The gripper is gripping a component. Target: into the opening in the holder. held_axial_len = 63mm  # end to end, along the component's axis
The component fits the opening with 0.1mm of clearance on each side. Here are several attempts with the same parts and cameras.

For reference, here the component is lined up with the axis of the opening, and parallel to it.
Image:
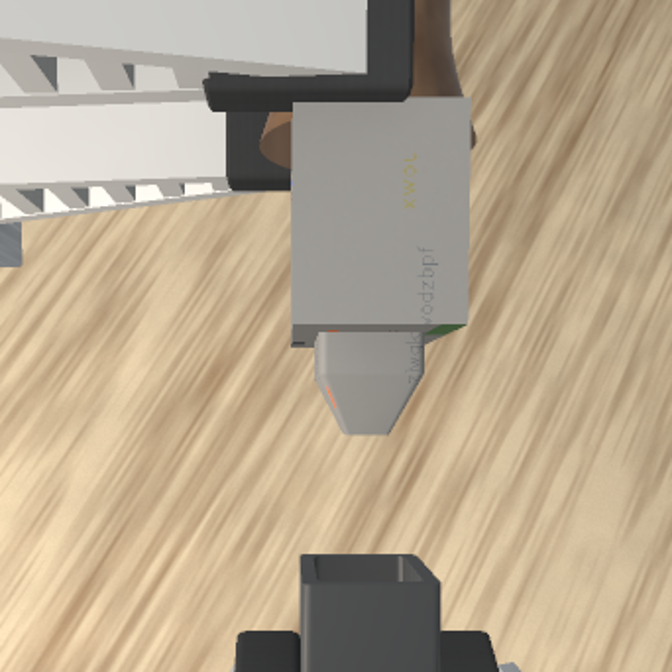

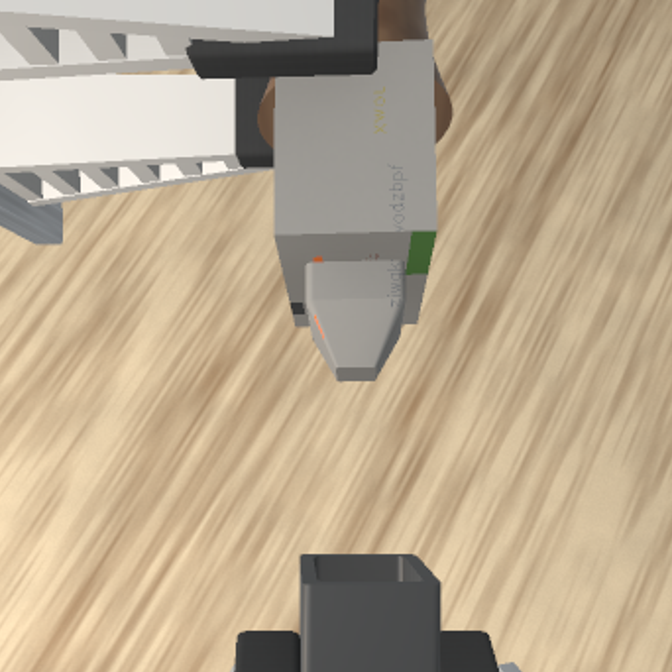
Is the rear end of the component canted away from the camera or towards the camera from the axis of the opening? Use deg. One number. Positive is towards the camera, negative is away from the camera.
-12
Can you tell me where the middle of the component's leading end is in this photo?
[356, 374]

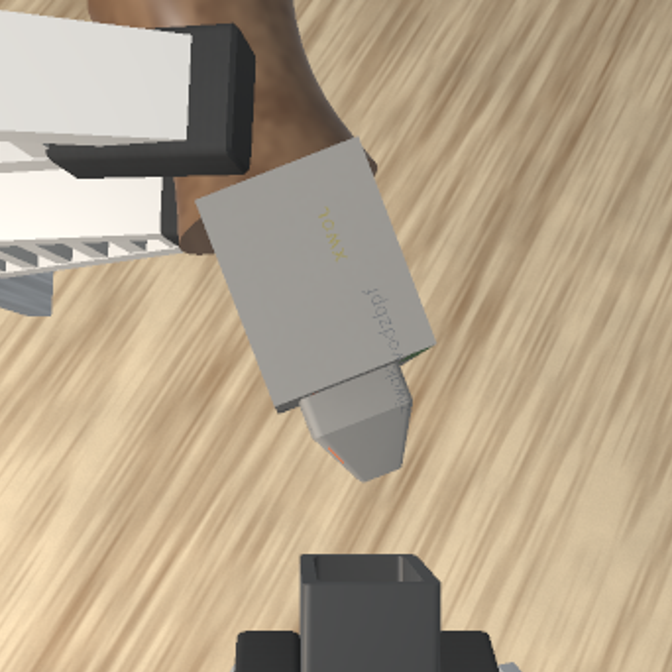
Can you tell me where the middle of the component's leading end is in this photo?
[379, 474]

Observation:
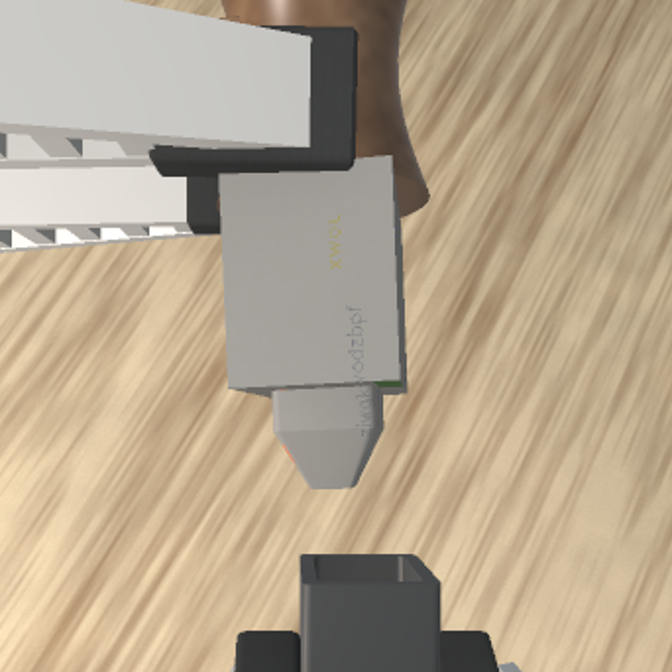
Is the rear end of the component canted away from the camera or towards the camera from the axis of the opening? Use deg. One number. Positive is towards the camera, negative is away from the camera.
-2
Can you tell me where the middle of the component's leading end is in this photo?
[334, 487]
